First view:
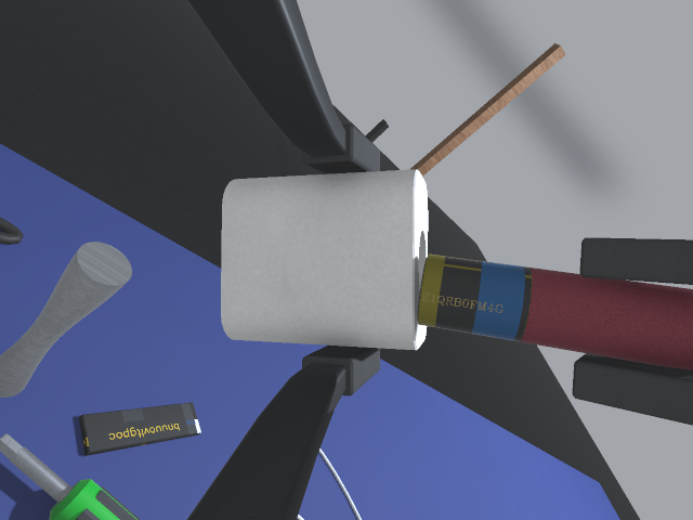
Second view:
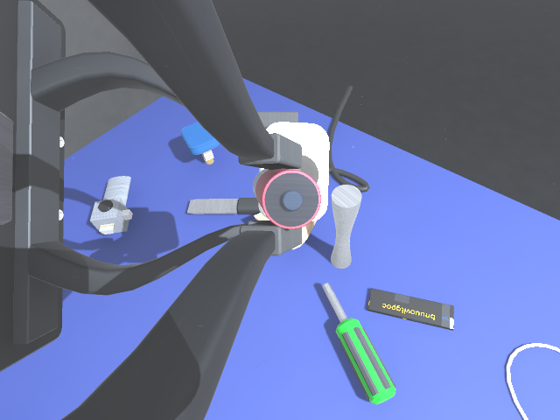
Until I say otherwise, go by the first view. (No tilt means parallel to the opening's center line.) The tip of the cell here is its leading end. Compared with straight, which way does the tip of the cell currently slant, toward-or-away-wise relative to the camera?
Toward the camera

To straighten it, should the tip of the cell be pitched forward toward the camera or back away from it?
The tip should be pitched back away from the camera.

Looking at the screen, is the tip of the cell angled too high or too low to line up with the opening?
Too high

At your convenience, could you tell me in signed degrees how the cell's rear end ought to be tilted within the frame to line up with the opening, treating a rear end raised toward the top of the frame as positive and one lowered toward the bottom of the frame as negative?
+8°

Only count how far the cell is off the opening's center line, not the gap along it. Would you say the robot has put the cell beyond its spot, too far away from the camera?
No

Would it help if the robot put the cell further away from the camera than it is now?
Yes

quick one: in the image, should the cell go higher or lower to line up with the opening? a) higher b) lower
a

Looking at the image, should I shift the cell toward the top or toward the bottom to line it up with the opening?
Shift it toward the top of the image.

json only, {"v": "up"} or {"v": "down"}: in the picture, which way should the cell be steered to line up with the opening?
{"v": "up"}
